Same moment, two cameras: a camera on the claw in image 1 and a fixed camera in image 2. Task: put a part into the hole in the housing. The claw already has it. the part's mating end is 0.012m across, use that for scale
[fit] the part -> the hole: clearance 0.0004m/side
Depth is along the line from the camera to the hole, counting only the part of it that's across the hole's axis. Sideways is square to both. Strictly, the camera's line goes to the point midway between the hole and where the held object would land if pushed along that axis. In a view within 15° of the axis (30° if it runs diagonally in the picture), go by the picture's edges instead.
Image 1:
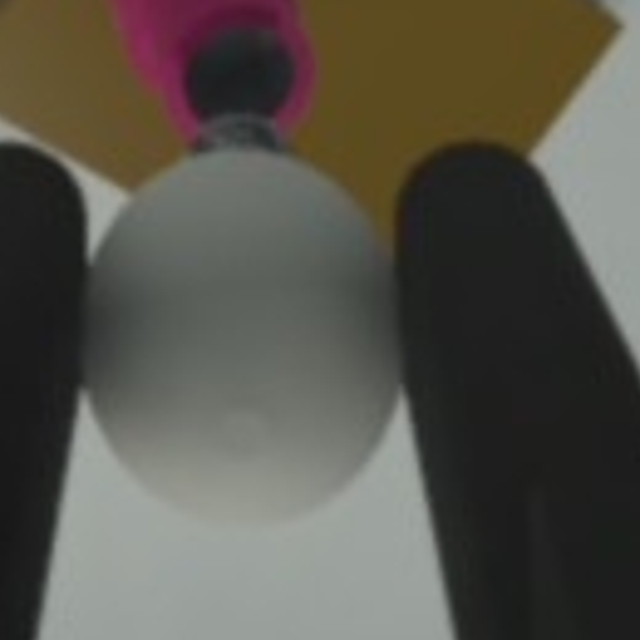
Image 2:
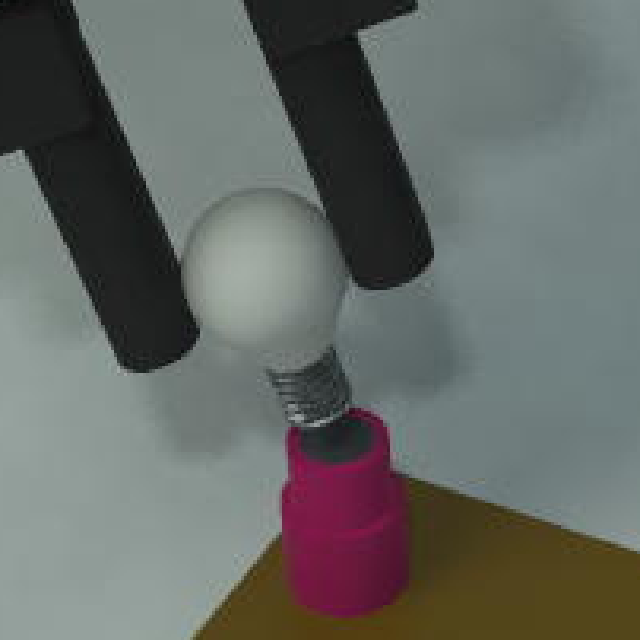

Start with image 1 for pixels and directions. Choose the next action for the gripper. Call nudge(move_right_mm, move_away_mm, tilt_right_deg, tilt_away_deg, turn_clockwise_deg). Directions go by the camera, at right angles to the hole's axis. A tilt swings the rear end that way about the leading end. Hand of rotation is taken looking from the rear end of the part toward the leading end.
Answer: nudge(3.9, -2.3, 10, 12, 0)
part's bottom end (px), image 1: [239, 167]
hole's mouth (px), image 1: [239, 79]
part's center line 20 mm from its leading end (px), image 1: [240, 276]
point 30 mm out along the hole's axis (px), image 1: [324, 253]
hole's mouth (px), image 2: [337, 439]
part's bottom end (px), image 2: [320, 406]
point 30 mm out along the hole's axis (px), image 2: [325, 296]
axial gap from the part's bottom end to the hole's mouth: 10.5 mm
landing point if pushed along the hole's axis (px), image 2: [324, 455]
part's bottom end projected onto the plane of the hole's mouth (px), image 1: [215, 112]
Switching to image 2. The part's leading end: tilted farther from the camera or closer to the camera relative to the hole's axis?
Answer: closer
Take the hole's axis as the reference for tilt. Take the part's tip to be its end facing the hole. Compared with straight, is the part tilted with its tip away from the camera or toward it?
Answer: It's tilted with its tip toward the camera.
